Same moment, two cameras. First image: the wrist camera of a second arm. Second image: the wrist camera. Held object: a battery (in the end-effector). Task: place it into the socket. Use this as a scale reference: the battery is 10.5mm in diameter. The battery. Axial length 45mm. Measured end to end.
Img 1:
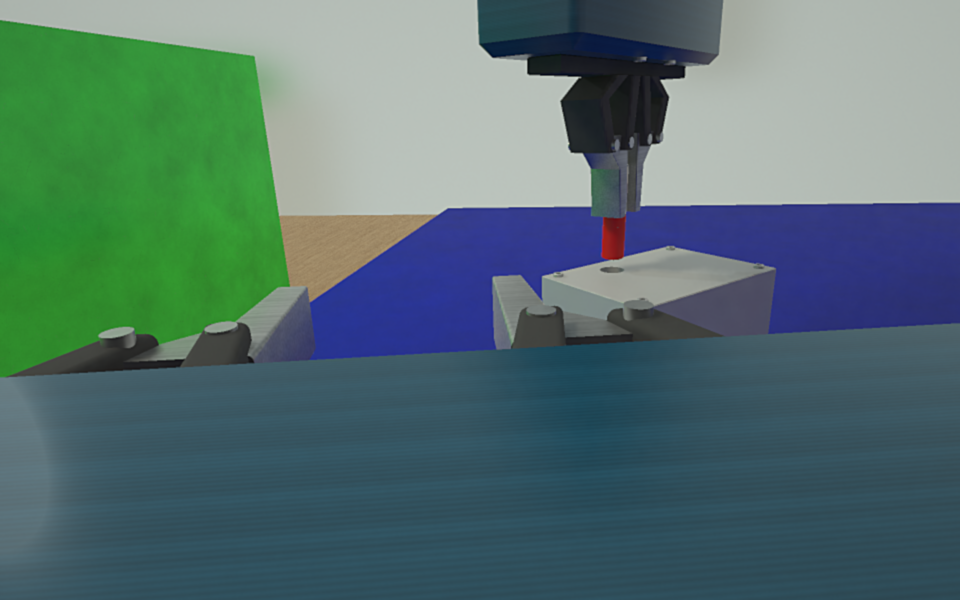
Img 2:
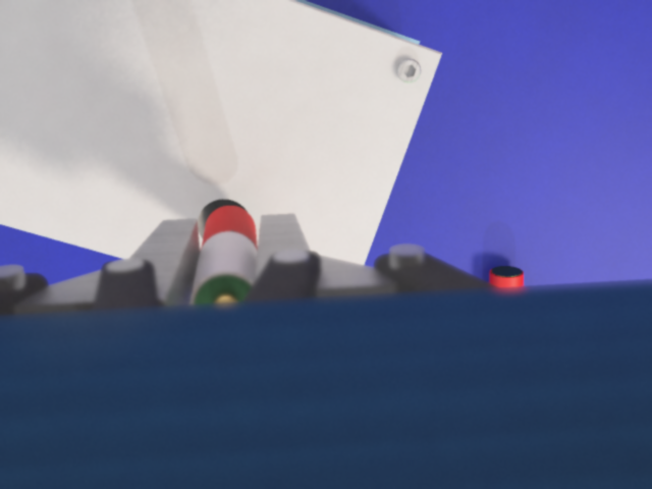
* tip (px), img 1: [612, 257]
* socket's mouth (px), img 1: [611, 269]
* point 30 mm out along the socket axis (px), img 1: [613, 208]
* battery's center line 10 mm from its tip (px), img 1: [613, 237]
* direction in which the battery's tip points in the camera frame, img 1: [0.04, 0.92, 0.38]
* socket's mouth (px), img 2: [224, 225]
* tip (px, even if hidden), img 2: [230, 229]
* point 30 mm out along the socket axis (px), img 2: [211, 274]
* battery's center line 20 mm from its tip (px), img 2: [229, 257]
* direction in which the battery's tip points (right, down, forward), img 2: [-0.12, -0.27, 0.95]
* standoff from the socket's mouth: 6.9 mm
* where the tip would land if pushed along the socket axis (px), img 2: [232, 220]
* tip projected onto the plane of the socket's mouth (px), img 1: [612, 270]
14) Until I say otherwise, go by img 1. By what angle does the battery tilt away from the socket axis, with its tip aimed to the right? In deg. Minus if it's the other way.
-1
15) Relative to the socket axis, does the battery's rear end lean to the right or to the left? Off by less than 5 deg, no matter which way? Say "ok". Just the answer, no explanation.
ok
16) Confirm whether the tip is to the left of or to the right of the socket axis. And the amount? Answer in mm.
0.1 mm right
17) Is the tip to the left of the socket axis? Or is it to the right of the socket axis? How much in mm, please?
0.1 mm right
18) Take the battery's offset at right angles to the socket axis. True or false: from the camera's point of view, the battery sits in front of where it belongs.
True
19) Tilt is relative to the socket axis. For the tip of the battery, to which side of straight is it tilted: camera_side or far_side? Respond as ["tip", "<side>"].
["tip", "far_side"]
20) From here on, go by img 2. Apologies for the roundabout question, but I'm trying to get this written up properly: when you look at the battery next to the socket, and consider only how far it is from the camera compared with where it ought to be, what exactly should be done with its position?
Move it farther from the camera
